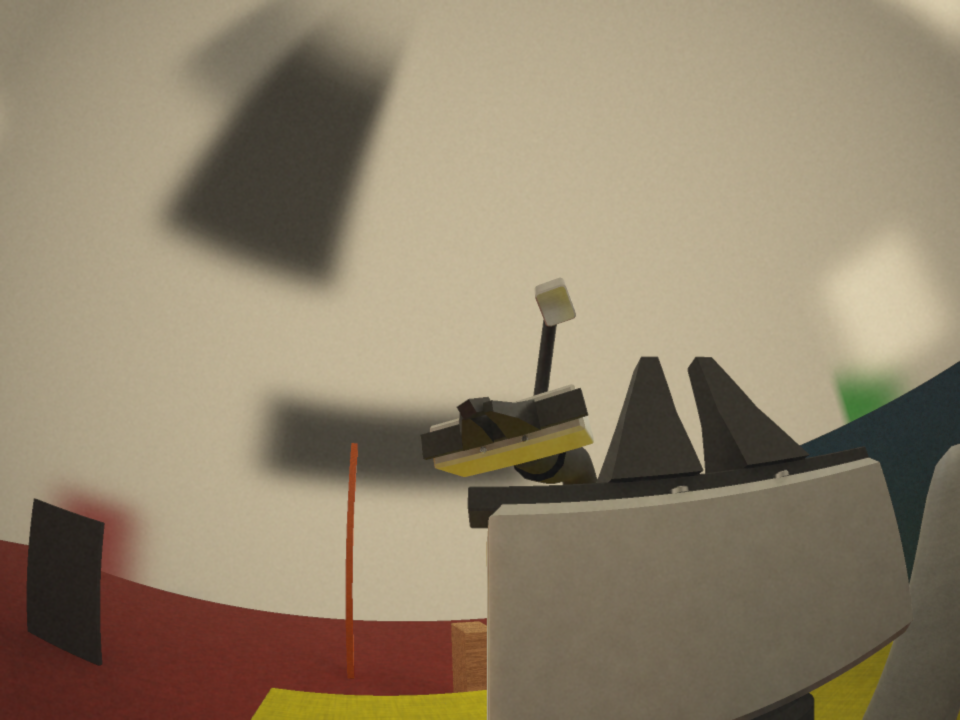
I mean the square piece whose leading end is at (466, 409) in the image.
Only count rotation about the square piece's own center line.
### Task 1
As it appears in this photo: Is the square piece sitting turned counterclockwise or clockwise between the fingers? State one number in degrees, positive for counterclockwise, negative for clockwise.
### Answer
16
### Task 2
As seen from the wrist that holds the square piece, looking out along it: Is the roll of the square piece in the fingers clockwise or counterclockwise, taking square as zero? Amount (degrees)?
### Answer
16° clockwise
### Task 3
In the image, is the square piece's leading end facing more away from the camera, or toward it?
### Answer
toward
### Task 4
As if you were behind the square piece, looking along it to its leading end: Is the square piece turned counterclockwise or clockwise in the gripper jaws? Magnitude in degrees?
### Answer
16° clockwise
